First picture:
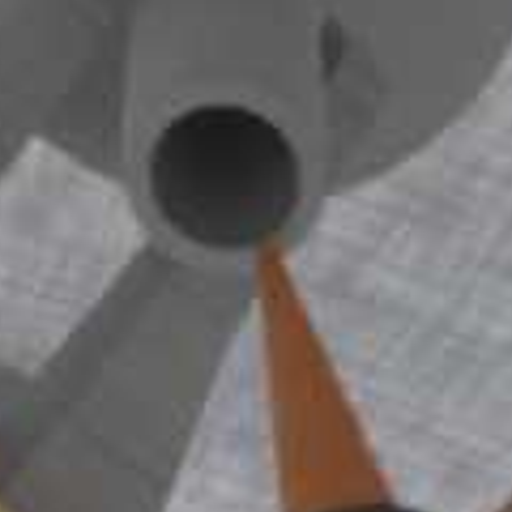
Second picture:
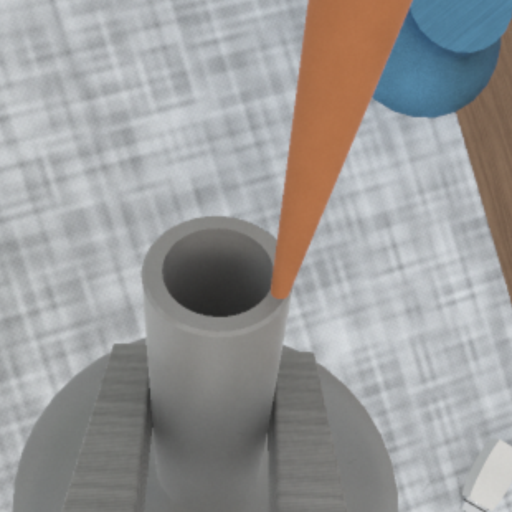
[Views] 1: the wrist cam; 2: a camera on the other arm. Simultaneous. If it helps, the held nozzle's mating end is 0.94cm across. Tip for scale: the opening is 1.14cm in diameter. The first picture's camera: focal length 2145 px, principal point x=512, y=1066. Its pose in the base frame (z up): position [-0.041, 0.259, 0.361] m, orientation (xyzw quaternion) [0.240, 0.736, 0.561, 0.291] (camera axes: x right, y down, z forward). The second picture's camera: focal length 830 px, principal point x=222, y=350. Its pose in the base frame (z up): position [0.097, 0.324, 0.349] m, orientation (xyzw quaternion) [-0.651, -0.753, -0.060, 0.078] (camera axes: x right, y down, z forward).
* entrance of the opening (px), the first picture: x=225, y=179
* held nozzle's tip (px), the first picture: x=267, y=256
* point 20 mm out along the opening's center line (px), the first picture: x=224, y=315
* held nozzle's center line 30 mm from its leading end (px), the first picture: x=325, y=467
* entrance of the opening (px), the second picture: x=218, y=271
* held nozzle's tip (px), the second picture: x=279, y=292
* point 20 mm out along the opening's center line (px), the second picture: x=225, y=120
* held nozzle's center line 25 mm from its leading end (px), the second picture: x=337, y=76
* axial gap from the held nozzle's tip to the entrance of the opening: 0.3 mm
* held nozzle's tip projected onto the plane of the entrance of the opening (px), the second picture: x=279, y=293
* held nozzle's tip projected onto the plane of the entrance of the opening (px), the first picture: x=267, y=254
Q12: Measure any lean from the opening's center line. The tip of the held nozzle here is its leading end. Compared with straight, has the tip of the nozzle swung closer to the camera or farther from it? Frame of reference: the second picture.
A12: closer
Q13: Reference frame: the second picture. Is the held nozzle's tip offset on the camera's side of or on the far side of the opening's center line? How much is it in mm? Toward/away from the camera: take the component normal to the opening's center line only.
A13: camera's side, 2.1 mm
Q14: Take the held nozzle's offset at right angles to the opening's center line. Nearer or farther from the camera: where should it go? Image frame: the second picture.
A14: farther
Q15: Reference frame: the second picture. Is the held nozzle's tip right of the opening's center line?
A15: yes
